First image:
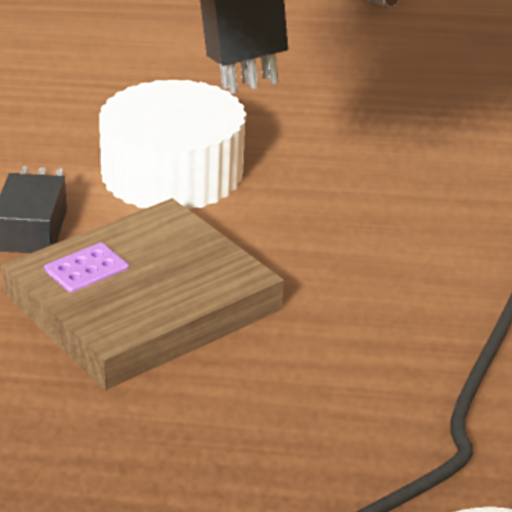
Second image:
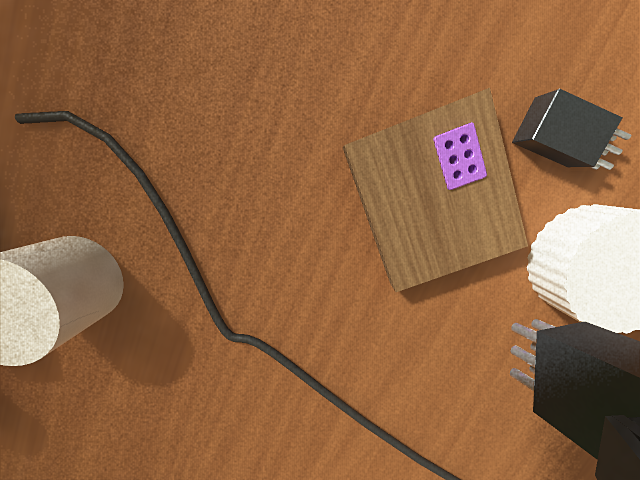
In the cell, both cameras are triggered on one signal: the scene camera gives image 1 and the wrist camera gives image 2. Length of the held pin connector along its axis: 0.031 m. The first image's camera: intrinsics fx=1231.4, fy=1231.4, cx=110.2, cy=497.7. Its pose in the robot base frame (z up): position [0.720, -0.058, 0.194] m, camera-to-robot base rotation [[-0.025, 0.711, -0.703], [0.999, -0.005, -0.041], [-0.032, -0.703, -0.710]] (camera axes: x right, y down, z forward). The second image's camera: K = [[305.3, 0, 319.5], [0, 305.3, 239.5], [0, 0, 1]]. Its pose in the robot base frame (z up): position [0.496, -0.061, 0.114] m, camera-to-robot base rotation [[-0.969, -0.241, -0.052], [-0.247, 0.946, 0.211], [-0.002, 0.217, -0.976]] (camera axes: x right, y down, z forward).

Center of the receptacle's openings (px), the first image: (86, 264)
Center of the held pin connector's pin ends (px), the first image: (250, 84)
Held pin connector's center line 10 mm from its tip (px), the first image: (245, 41)
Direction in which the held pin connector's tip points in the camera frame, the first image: [0.16, 0.83, 0.54]
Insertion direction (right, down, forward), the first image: [0.03, 0.70, 0.71]
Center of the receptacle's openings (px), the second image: (461, 157)
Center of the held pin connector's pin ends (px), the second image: (524, 347)
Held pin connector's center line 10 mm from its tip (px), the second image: (572, 374)
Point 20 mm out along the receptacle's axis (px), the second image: (495, 153)
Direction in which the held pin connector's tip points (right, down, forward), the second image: [-0.23, -0.13, 0.96]
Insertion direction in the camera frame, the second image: [0.00, -0.22, 0.98]
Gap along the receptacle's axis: 44.9 mm
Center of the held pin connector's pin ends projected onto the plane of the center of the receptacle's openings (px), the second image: (442, 277)
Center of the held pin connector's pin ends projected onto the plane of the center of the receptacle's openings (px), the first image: (241, 246)
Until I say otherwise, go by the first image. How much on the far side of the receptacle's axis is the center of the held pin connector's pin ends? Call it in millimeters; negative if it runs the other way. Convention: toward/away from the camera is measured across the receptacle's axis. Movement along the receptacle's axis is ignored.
7.7
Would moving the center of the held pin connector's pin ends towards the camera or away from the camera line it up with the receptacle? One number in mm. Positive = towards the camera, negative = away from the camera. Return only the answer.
7.7
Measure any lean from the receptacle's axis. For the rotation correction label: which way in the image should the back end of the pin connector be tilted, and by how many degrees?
Right, 8°
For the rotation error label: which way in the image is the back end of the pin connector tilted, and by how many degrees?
Left, 8°
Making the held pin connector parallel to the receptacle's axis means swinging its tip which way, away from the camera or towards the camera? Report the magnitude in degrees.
12° away
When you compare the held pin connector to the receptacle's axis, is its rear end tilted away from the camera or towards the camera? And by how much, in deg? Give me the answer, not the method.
12° away
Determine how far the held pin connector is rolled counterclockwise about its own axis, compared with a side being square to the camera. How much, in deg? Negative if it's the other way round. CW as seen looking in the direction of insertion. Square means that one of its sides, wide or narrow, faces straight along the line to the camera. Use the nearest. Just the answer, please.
19
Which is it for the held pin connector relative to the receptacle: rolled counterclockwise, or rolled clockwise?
Clockwise
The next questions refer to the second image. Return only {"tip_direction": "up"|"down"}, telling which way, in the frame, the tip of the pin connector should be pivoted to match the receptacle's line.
{"tip_direction": "up"}
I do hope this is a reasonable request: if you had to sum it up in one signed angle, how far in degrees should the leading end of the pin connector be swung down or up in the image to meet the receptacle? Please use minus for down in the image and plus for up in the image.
+9°
